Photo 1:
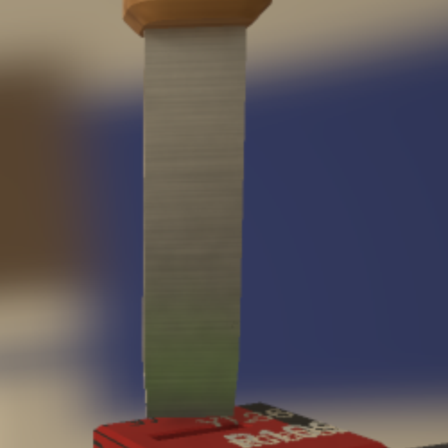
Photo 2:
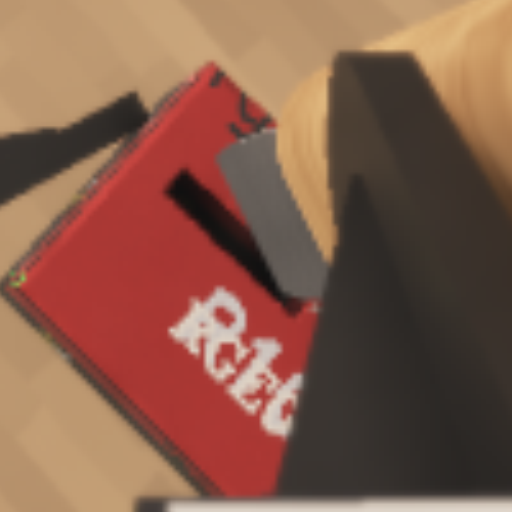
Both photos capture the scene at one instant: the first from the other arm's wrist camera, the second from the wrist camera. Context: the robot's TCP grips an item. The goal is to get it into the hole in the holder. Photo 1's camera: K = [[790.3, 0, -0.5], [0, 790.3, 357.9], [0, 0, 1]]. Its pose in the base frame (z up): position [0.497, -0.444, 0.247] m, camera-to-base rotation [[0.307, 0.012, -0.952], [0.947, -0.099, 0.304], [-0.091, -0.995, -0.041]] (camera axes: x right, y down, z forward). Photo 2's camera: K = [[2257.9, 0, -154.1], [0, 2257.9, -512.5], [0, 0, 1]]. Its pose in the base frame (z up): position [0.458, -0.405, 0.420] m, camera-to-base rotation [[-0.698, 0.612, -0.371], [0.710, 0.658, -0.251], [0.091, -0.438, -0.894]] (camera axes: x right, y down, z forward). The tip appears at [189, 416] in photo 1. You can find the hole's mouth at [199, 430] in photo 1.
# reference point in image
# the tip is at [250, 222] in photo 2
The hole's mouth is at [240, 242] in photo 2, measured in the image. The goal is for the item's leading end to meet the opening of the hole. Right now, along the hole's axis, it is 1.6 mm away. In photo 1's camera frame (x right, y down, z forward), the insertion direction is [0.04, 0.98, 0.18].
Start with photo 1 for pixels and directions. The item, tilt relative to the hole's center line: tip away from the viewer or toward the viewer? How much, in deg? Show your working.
If it were straight, the item would be seen about 75° from end-on
It's seen about 77° from end-on
Its rear end leans 77 - 75 = 2° away from the viewer, so its tip points toward the viewer
Answer: 2° toward
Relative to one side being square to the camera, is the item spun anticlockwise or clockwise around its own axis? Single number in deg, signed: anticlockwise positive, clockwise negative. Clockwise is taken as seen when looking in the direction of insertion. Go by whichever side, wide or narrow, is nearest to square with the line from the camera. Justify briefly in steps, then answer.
Across its tip, its midline runs from [146, 417] to [232, 416]
Square to the camera, that would run from [146, 415] to [234, 418]
So it's rolled about 12° anticlockwise
Answer: +12
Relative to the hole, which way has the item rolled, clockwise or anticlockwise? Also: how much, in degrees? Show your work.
Across its tip, its midline runs from [146, 417] to [232, 416]
Matched to the hole, that would run from [152, 421] to [226, 412]
So it's rolled about 21° clockwise
Answer: 21° clockwise
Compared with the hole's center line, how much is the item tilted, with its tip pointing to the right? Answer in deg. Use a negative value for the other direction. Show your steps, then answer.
Tip at [189, 416]
50 mm back along its center line: [194, 27]
If it were straight, that would be at [190, 24]
The difference has a component of 4.8 px to the right
At about 8.31 px/mm, that's 4.8 / 8.31 = 0.6 mm
Its rear end leans asin(0.6 / 50) = 1° that way, so its tip points to the left
Answer: -1
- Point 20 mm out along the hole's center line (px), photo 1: [200, 281]
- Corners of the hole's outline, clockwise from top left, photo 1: [148, 434], [238, 421], [250, 426], [158, 440]
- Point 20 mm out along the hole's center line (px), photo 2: [280, 234]
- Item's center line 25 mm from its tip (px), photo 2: [317, 211]
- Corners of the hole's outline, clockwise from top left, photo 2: [185, 168], [316, 293], [295, 318], [164, 192]
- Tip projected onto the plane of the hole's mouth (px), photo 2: [247, 223]
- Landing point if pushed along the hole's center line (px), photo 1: [189, 428]
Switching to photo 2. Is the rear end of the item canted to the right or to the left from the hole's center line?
Right
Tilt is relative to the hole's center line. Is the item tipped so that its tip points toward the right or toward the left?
Its tip points toward the left.
